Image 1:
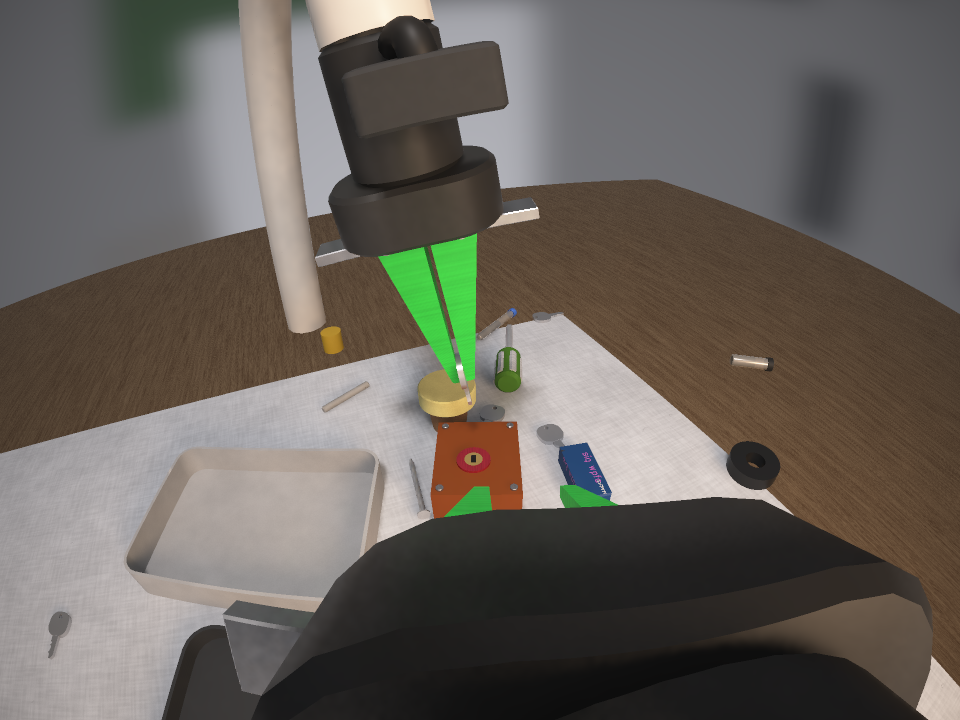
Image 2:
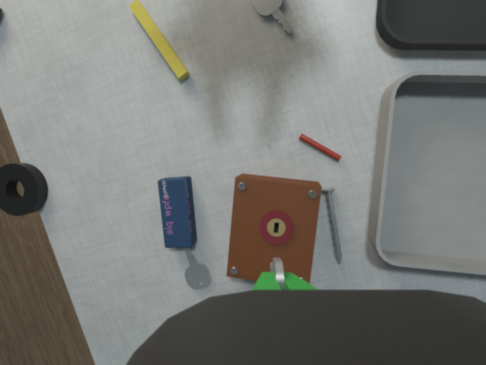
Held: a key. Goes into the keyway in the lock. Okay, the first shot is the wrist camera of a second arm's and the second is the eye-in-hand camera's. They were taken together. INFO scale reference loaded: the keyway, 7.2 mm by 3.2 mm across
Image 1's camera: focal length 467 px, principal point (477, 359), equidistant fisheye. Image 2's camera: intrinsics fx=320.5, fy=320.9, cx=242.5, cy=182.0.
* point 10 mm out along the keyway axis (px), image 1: (473, 448)
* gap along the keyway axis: 38.4 mm
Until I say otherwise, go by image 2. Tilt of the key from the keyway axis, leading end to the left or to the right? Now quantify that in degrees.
left, 8 degrees
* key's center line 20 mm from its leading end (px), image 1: (464, 381)
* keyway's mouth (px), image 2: (276, 227)
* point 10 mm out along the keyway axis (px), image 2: (275, 231)
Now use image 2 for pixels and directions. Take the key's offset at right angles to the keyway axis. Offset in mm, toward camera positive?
-11.6 mm
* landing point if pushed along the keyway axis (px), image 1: (472, 447)
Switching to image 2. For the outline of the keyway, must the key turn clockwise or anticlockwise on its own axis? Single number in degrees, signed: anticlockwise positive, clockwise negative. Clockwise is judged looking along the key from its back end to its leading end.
-6
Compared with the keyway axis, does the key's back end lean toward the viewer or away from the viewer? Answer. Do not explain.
toward
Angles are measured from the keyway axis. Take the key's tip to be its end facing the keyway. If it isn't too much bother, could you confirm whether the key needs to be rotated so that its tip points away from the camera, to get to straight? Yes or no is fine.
No
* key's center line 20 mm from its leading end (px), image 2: (275, 275)
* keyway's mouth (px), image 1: (473, 458)
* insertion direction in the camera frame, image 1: [0.03, 0.84, 0.54]
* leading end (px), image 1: (470, 403)
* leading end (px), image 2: (272, 265)
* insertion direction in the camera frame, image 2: [0.16, -0.12, 0.98]
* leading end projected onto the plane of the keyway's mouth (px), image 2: (275, 244)
